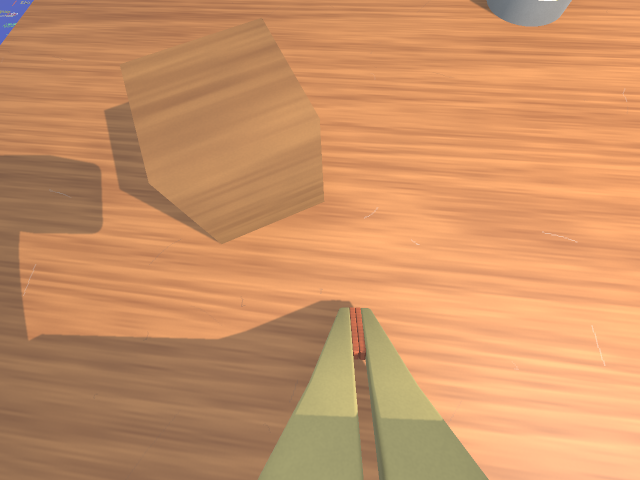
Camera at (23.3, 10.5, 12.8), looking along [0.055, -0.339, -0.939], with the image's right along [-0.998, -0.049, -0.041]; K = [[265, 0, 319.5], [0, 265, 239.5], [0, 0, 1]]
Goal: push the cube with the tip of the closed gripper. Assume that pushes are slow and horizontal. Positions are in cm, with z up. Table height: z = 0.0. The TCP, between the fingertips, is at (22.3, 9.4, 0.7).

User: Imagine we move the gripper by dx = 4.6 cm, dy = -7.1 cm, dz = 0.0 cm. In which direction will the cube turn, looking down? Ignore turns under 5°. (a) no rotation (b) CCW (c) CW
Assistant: b
